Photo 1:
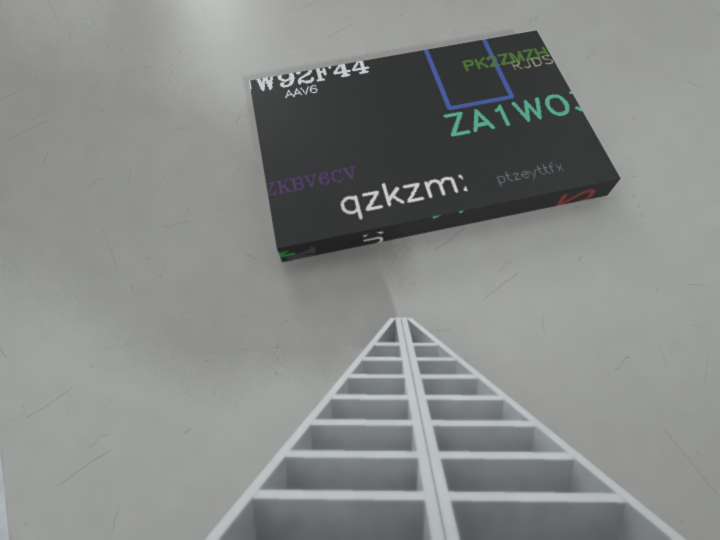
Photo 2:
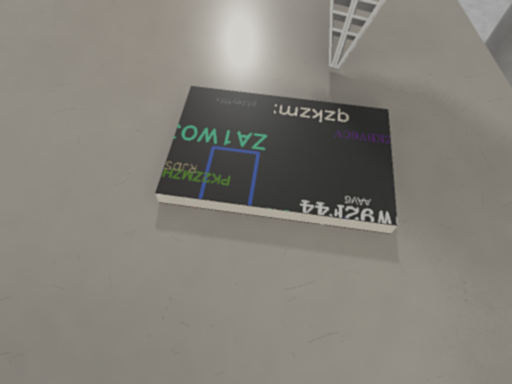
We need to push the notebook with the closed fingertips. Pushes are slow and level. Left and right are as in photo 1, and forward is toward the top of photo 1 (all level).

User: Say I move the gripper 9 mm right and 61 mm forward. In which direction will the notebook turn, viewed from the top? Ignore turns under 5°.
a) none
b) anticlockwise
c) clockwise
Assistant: a
